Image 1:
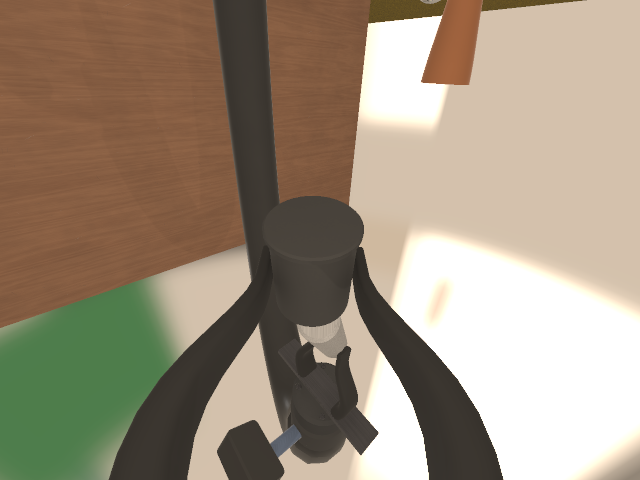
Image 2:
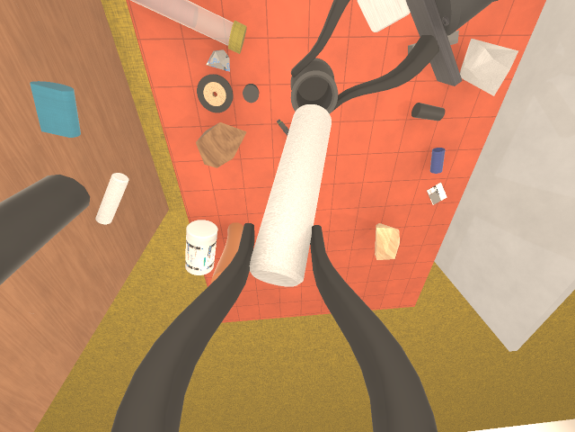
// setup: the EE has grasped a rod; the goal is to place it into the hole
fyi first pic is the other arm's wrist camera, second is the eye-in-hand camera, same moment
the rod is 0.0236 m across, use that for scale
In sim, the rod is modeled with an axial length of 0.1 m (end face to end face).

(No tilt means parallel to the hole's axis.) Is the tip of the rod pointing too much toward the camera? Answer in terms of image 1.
Yes

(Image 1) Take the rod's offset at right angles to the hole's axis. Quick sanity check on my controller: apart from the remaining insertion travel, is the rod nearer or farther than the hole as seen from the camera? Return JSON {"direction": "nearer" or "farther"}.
{"direction": "farther"}

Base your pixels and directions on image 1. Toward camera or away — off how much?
4.7 mm away from the camera.

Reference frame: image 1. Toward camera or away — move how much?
4.7 mm toward the camera.

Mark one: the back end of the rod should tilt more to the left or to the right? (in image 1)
left

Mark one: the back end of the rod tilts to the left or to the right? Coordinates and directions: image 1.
right

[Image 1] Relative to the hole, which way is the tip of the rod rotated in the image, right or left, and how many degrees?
Left, 8 degrees

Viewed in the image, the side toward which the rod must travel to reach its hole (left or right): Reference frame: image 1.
Left

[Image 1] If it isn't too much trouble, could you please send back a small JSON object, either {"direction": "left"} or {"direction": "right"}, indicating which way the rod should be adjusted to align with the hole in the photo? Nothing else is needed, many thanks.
{"direction": "left"}

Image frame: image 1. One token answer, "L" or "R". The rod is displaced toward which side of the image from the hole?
R
